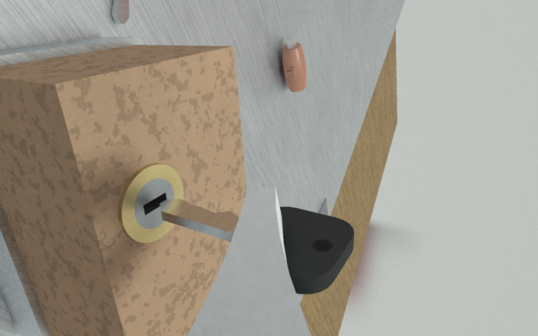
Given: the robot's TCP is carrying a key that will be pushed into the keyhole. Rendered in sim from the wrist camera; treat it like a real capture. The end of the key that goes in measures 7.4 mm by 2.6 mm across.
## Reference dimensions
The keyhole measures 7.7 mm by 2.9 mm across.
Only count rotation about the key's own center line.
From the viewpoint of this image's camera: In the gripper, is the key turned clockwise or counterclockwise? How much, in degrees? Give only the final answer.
Clockwise, 13 deg
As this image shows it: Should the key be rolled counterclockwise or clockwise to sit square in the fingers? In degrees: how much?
Counterclockwise, 13 deg
